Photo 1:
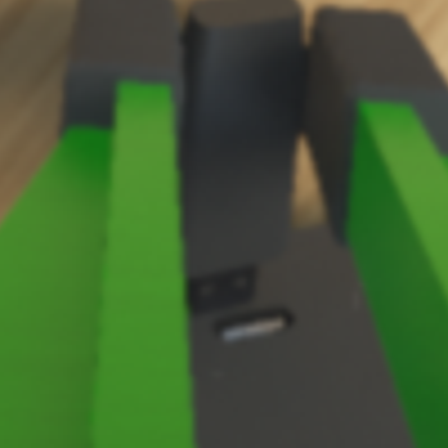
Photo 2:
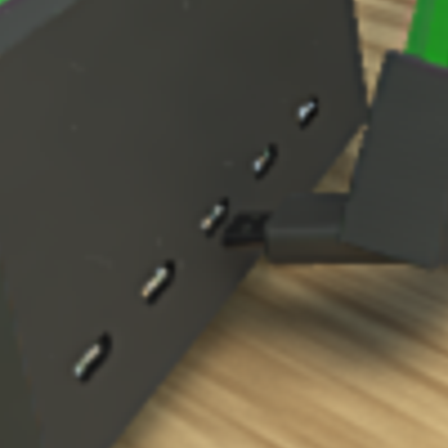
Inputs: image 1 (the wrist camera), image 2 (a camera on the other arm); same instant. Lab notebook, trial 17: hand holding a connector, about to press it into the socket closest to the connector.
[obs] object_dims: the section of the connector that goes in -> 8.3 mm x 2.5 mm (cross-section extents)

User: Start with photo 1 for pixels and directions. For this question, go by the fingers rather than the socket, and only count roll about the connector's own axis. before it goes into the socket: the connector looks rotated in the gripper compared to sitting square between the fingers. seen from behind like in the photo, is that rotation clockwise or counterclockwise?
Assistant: counterclockwise

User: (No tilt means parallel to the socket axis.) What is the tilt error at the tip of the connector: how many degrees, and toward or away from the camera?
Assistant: 2.2° away from the camera

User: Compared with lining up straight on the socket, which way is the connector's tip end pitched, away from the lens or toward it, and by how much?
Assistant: Away from the lens, 2.2°

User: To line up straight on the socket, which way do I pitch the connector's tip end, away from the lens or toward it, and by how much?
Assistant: Toward the lens, 2.2°

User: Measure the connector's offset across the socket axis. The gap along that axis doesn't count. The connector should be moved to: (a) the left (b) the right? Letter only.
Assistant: b

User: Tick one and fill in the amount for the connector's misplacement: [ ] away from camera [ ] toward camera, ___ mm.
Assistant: Away from camera, 2 mm
